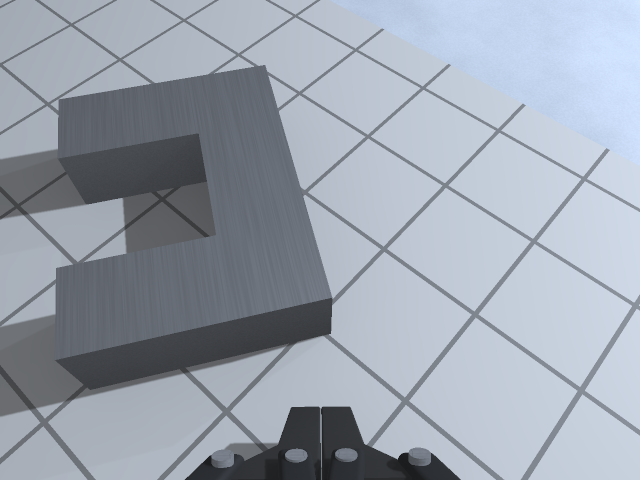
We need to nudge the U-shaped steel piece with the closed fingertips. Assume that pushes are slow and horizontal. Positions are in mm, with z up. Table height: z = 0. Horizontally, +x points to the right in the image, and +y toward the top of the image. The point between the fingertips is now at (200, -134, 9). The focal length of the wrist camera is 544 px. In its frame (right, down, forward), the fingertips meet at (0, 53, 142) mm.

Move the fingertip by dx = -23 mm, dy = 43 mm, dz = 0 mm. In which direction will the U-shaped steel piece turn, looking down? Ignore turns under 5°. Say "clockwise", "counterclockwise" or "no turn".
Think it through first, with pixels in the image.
The push goes from (321, 441) to (244, 293).
In the image, it goes mostly up.
The center of mass is at (202, 206). Projected to the push's height, it's at (204, 213).
The push's line passes through the center of mass.
Pushing up, through the center of mass, slides it with almost no turn.
Answer: no turn

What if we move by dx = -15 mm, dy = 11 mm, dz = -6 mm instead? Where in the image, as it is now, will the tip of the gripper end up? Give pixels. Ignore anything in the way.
(268, 404)
